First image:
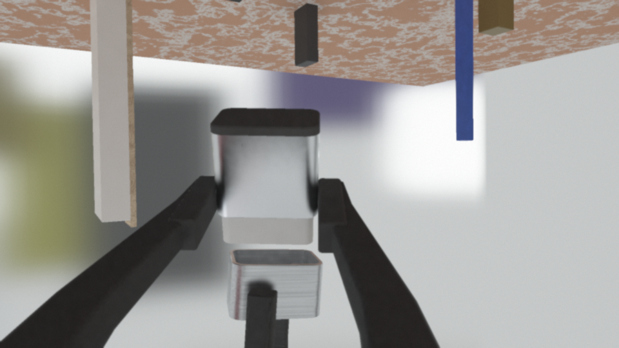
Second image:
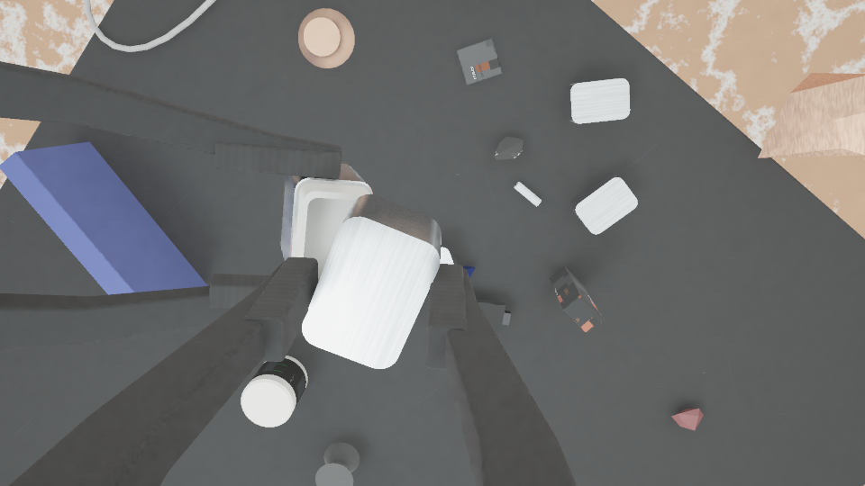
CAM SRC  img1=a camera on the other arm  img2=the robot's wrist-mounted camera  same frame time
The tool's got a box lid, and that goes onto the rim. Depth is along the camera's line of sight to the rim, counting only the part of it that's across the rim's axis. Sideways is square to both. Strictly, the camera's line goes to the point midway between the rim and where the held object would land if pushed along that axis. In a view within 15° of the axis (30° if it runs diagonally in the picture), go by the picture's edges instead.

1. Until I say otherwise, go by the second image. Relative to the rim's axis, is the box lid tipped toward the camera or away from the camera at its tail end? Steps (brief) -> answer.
Leading end at (378, 264)
20 mm back along its center line: (371, 287)
If it were straight, that would be at (393, 286)
The difference has a component of 8.4 px toward the camera
At about 2.92 px/mm, that's 8.4 / 2.92 = 2.9 mm
Its tail end leans asin(2.9 / 20) = 8° that way, so its leading end points away from the camera
Answer: Toward

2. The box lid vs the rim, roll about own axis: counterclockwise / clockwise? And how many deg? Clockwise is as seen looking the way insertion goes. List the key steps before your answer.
Across its leading end, its midline runs from (335, 247) to (421, 281)
Matched to the rim, that would run from (333, 258) to (424, 271)
So it's rolled about 14° clockwise
Answer: Clockwise, 14°

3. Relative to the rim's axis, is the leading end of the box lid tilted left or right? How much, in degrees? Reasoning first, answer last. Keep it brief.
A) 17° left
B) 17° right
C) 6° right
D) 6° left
Leading end at (378, 264)
20 mm back along its center line: (371, 287)
If it were straight, that would be at (393, 286)
The difference has a component of 19.1 px left
At about 3.27 px/mm, that's 19.1 / 3.27 = 5.8 mm
Its tail end leans asin(5.8 / 20) = 17° that way, so its leading end points right
Answer: B

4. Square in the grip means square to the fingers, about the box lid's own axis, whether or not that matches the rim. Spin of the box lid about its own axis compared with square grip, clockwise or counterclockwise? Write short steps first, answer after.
Across its leading end, its midline runs from (335, 247) to (421, 281)
Square in the fingers, that would run from (333, 262) to (424, 266)
So it's rolled about 21° clockwise
Answer: Clockwise

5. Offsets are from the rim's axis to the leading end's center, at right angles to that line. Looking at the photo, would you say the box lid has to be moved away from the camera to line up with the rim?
No
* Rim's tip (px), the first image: (270, 229)
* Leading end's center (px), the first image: (275, 256)
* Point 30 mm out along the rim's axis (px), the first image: (271, 282)
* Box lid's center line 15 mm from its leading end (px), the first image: (273, 285)
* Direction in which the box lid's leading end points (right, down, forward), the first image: [0.06, -1.00, -0.07]
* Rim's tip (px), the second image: (336, 245)
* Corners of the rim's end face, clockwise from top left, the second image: (304, 190), (377, 195), (365, 296), (295, 295)
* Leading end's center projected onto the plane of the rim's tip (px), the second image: (365, 244)
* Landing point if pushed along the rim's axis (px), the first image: (274, 218)

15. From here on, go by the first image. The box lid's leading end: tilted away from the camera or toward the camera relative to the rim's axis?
Away
